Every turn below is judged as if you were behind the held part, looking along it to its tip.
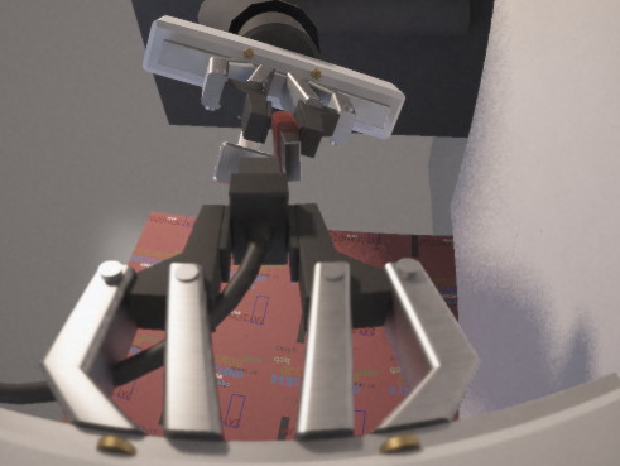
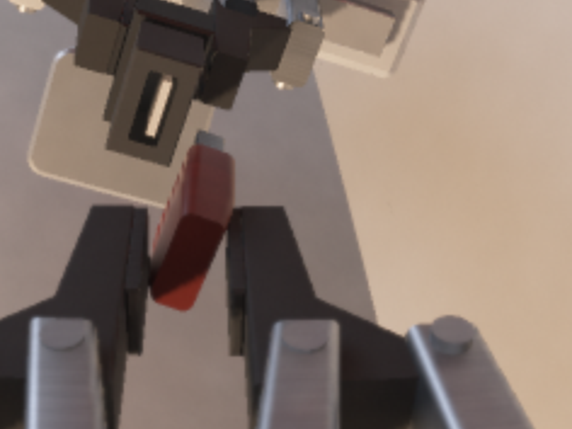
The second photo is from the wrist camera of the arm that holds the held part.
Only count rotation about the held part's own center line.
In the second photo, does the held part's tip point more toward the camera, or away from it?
away
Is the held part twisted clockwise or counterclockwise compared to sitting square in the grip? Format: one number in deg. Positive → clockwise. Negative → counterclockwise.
20
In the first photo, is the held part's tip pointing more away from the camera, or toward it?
toward
